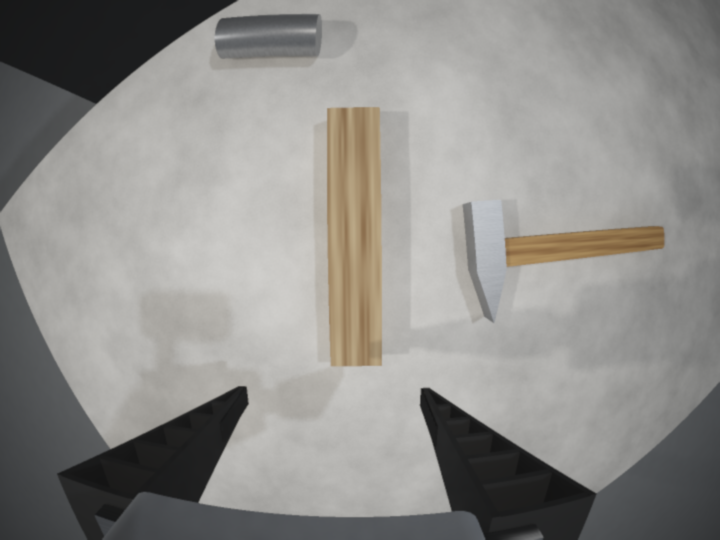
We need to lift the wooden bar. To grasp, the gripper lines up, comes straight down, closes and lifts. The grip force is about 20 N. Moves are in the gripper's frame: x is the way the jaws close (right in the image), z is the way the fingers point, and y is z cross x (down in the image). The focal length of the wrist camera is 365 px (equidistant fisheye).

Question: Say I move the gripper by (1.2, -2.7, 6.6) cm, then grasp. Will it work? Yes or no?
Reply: No
